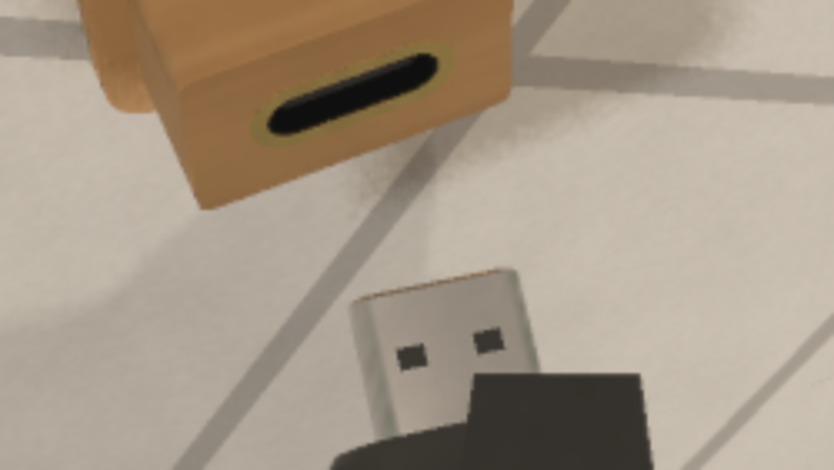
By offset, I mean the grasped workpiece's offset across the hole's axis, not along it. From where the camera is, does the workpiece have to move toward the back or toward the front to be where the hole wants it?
front
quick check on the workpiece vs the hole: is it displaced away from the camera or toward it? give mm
away from the camera, 4.0 mm
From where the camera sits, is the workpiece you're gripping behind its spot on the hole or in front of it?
Behind
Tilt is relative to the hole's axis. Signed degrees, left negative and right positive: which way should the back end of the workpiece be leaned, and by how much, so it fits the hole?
+14°
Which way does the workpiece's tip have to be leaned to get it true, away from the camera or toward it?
Away
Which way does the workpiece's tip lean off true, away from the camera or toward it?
Toward
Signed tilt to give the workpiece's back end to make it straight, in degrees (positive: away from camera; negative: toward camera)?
-16°
